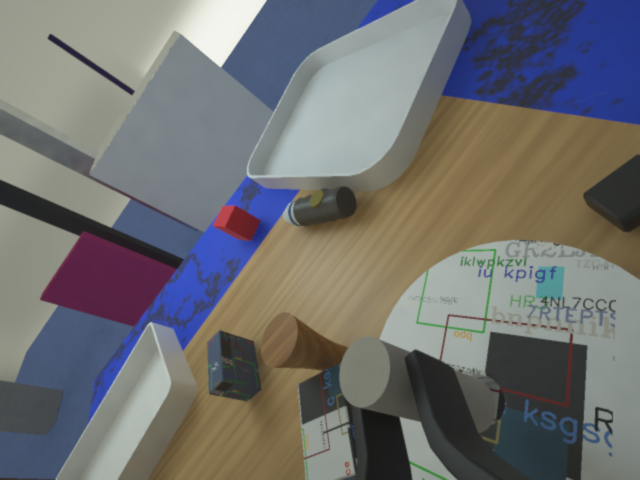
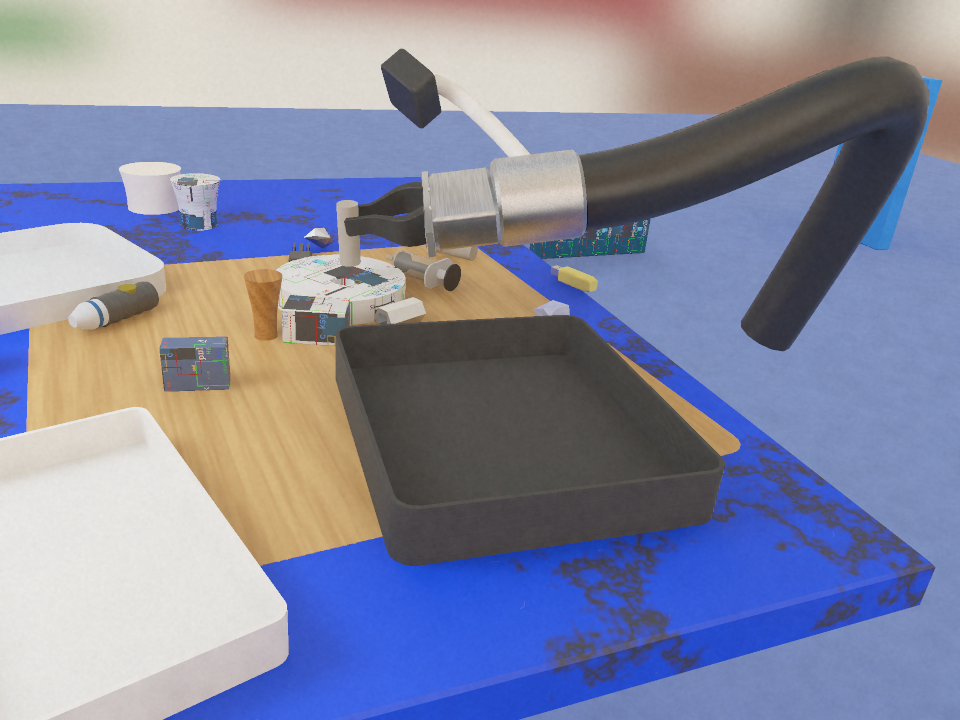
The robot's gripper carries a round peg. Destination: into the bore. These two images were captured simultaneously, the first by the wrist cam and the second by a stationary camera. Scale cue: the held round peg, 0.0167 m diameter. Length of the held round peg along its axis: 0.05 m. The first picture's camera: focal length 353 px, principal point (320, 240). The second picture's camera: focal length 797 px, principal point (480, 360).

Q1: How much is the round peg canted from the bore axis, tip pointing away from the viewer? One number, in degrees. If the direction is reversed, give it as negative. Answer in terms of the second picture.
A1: 5

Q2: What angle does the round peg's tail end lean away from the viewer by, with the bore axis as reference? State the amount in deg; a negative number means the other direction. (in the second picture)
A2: -5

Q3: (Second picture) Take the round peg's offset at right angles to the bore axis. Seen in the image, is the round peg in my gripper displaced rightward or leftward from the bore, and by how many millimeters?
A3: Rightward, 4.9 mm

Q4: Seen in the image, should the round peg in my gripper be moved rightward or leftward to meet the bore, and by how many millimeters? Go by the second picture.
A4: Leftward, 4.9 mm

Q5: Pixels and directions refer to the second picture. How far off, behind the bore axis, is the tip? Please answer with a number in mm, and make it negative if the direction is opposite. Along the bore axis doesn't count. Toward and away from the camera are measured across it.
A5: 1.2
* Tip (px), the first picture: (469, 404)
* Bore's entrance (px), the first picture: (478, 398)
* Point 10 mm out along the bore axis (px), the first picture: (465, 394)
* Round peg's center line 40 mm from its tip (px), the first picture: (388, 378)
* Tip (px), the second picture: (350, 262)
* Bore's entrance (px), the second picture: (344, 280)
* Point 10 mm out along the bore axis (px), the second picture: (344, 268)
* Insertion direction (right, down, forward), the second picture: [-0.08, 0.89, 0.44]
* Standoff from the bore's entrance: 15.3 mm
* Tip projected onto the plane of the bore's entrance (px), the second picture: (350, 280)
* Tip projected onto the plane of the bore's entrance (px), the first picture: (488, 411)

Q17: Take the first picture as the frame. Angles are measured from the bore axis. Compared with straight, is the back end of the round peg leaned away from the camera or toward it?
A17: Away from the camera

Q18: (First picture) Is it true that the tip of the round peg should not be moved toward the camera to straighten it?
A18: Yes
